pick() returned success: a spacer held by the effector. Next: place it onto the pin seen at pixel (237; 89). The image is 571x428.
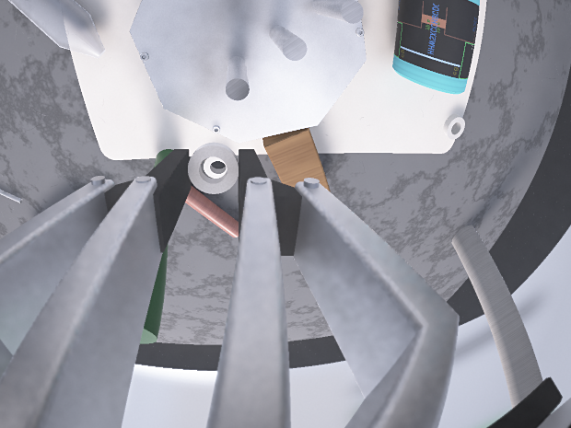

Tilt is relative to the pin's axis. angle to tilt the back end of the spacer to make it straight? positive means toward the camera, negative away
-18°
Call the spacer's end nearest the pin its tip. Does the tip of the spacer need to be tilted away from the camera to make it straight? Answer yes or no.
no
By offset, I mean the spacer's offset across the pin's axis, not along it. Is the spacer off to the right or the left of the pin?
It's off to the left.
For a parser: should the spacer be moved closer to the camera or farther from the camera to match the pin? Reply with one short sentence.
It should be moved closer to the camera.
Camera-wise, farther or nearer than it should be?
Farther
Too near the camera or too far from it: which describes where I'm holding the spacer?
Too far from it.
